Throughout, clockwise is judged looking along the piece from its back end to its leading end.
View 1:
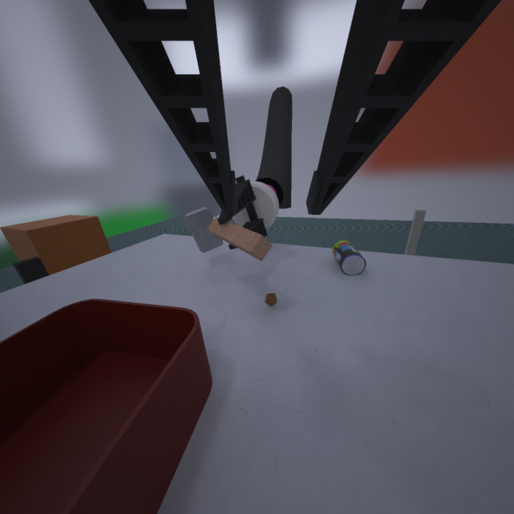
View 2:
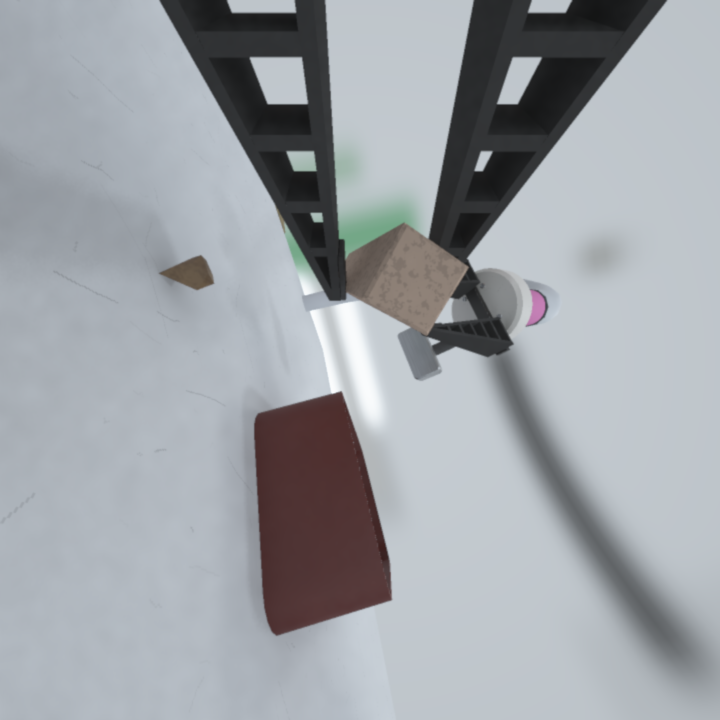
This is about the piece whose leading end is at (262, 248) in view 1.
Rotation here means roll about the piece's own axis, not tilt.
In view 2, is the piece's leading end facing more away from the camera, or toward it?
away

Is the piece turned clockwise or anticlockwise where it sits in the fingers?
clockwise
